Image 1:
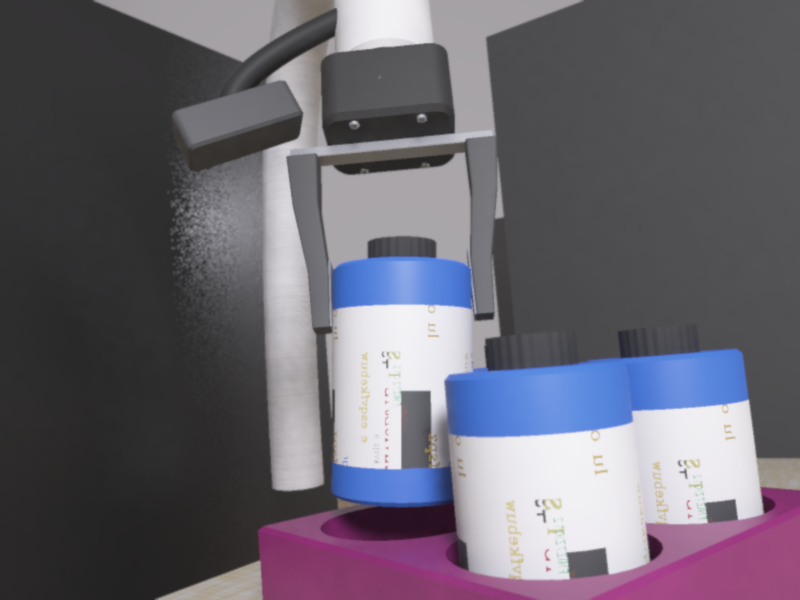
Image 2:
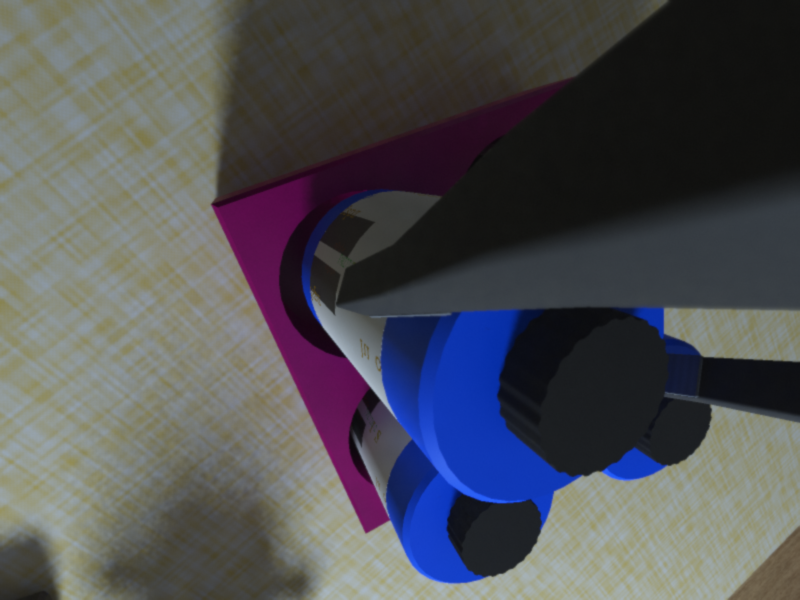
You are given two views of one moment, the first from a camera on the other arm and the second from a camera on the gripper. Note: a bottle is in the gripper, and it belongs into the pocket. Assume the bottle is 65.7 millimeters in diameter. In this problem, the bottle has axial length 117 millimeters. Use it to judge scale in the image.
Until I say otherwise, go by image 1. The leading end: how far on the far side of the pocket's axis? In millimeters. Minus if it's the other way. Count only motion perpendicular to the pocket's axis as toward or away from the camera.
6.3
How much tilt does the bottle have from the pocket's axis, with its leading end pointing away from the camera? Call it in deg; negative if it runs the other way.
0
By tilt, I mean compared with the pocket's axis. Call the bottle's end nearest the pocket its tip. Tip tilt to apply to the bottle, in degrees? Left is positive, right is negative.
-4°
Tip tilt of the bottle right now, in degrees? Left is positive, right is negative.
+4°
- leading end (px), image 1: (403,493)
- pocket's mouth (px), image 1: (404,519)
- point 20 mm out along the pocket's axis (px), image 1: (400,474)
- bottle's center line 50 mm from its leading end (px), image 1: (402,384)
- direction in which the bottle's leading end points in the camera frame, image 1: [0.01, 0.99, -0.10]
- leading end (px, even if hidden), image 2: (379,269)
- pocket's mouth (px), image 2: (367,278)
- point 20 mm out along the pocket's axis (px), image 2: (381,289)
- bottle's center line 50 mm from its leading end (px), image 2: (436,302)
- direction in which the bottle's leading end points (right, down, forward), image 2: [-0.41, -0.27, 0.87]
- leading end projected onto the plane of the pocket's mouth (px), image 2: (372,265)
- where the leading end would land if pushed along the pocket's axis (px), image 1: (405,516)
